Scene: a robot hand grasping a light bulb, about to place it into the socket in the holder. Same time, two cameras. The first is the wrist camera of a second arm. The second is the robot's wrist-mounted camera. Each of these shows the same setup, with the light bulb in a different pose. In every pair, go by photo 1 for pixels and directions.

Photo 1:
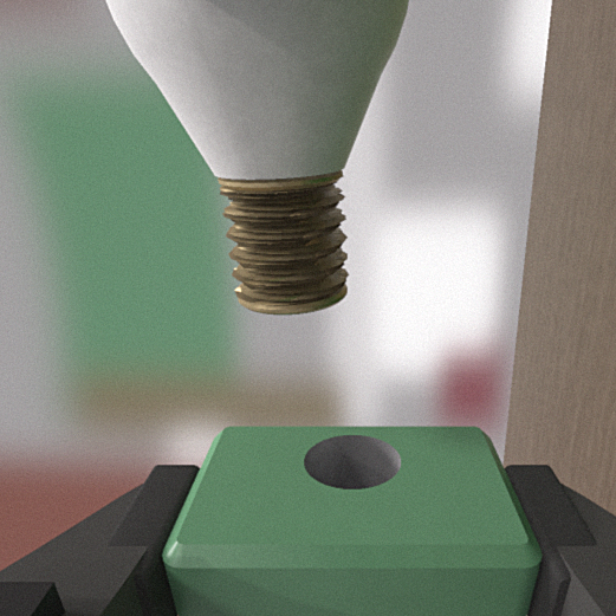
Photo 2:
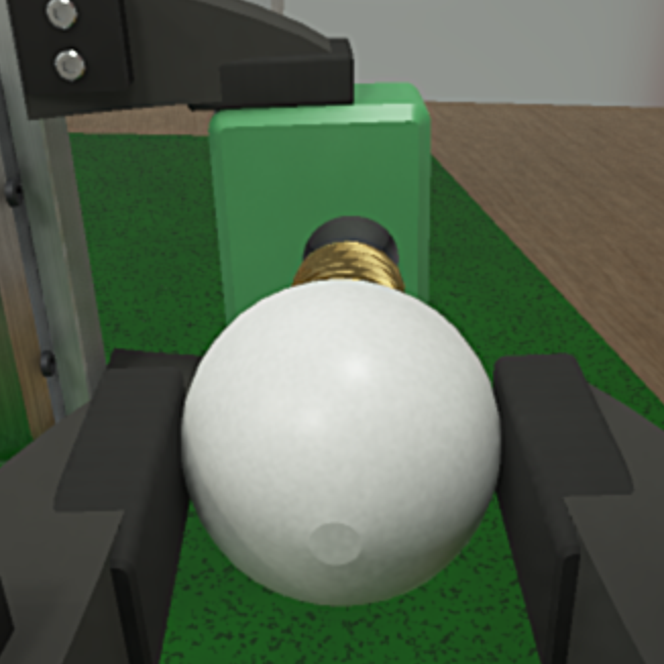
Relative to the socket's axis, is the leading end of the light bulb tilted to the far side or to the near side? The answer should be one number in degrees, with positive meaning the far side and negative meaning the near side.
3

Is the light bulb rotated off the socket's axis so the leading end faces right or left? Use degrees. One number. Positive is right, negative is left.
2

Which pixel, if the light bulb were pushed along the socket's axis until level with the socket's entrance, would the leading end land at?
x=303, y=463

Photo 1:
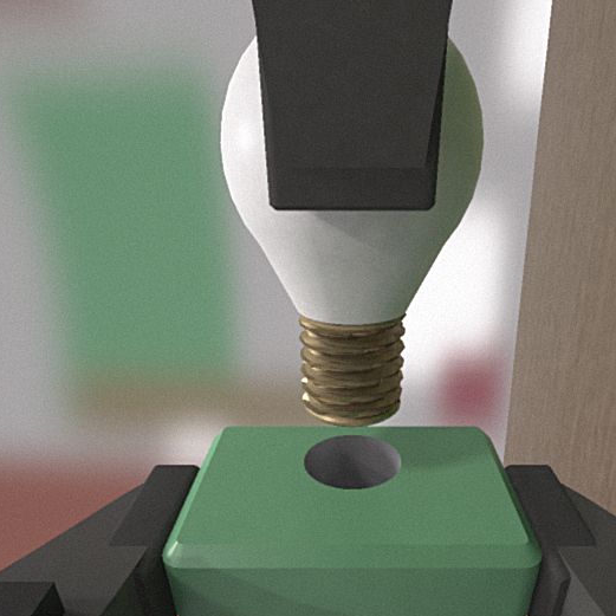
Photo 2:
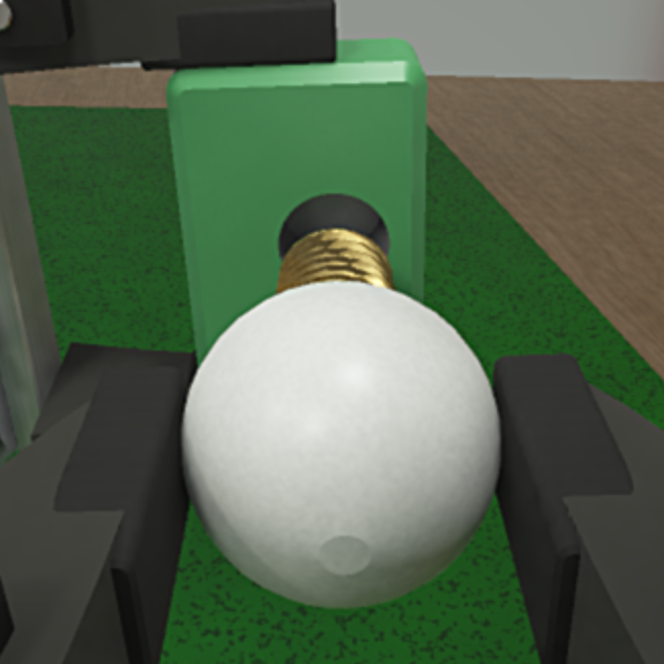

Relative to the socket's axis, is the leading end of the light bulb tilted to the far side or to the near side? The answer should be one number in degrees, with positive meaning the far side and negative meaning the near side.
0

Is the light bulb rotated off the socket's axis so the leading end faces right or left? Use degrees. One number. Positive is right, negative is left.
0

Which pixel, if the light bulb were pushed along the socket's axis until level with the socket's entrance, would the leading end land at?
x=352, y=459

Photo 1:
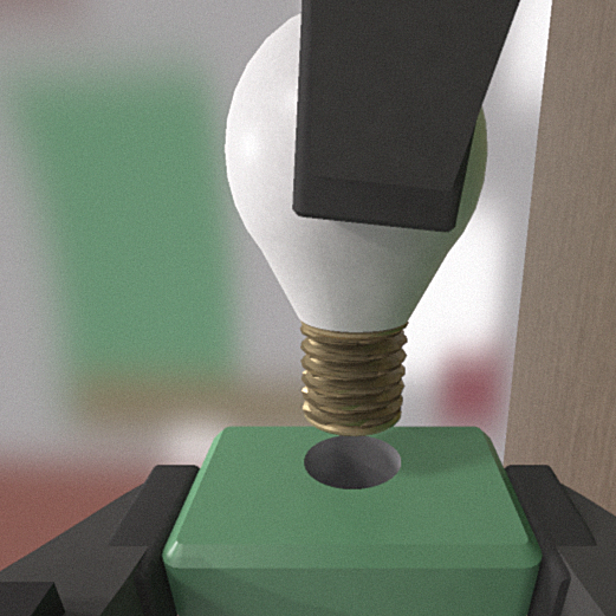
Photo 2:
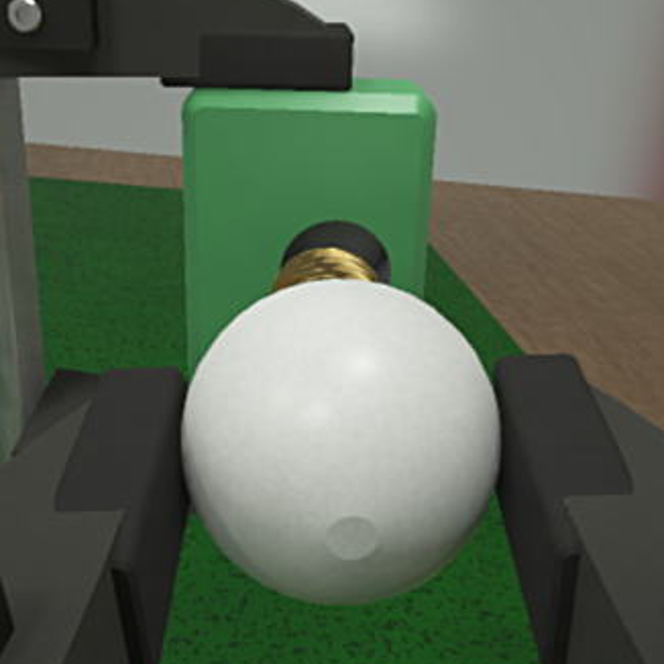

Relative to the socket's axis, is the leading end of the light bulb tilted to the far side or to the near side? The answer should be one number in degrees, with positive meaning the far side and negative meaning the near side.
-2

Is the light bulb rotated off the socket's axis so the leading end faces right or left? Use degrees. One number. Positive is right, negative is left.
-1

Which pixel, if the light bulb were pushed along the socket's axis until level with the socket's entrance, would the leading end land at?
x=352, y=465

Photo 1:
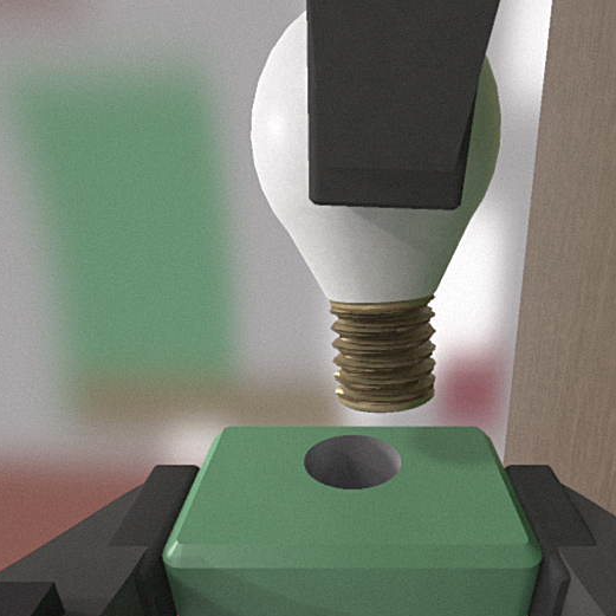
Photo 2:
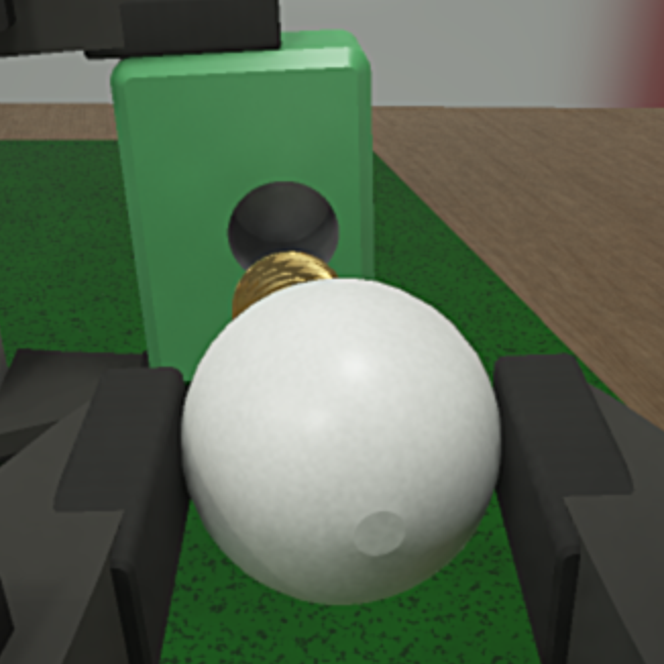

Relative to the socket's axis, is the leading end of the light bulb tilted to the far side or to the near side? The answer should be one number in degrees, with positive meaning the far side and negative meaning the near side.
-7

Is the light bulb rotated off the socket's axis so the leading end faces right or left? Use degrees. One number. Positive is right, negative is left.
4

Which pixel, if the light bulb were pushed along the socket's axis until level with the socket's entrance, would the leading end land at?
x=383, y=460
